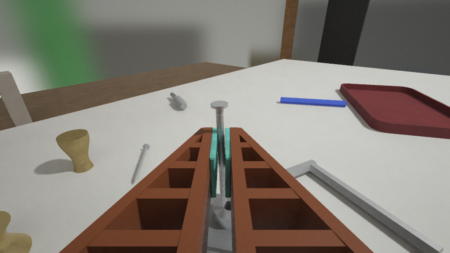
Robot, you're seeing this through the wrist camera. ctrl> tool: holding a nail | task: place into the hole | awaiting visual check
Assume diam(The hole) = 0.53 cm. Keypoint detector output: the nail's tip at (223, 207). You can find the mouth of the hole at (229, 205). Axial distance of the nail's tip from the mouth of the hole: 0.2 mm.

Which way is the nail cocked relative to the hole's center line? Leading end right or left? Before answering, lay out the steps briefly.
Leading end at (223, 207)
30 mm back along its center line: (221, 148)
If it were straight, that would be at (223, 148)
The difference has a component of 2.4 px left
At about 2.69 px/mm, that's 2.4 / 2.69 = 0.9 mm
Its top leans asin(0.9 / 30) = 2° that way, so its leading end points right
=> Right

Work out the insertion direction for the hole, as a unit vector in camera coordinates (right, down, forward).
[0.00, 0.90, 0.44]

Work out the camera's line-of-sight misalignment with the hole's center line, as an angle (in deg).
44°

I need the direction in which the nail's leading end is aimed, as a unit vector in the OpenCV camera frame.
[0.03, 0.90, 0.44]

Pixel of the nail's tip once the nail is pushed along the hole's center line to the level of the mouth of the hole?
(223, 207)

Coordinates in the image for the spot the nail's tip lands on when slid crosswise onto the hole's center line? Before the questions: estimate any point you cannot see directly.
(229, 205)
